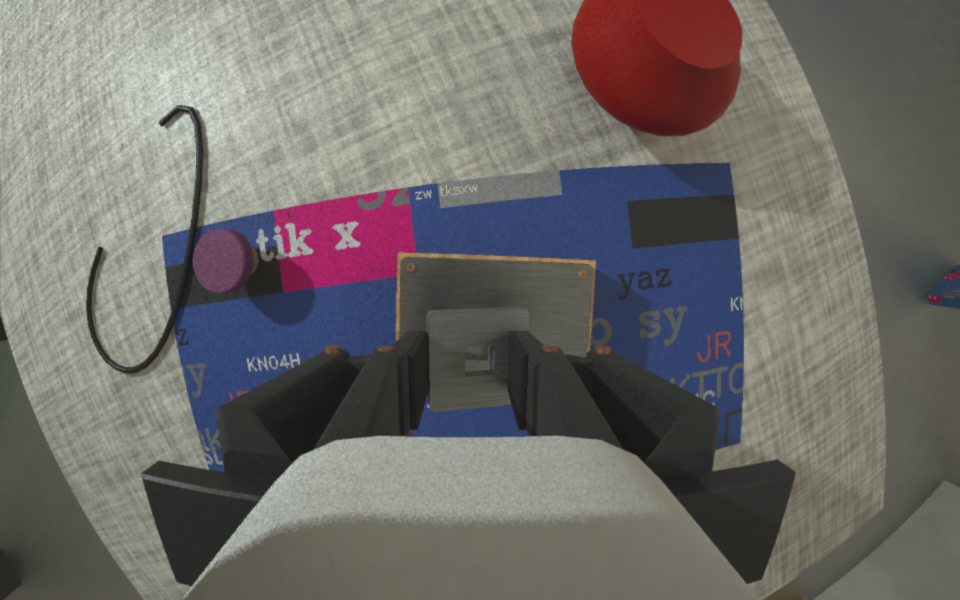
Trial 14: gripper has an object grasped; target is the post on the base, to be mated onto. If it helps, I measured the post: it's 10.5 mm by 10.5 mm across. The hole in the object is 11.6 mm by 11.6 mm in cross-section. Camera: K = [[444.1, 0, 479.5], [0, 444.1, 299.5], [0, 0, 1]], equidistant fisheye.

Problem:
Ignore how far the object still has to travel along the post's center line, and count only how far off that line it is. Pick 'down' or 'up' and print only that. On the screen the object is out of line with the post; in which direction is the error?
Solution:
down
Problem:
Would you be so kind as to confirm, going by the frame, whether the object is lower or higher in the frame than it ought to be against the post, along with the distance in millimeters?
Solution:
Lower, 1.4 mm
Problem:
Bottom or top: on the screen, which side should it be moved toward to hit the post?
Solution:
top
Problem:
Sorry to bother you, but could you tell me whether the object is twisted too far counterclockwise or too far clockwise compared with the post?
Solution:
Counterclockwise
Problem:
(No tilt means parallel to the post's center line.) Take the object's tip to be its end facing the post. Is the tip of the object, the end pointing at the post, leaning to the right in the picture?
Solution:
No
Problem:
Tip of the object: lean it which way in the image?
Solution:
Right
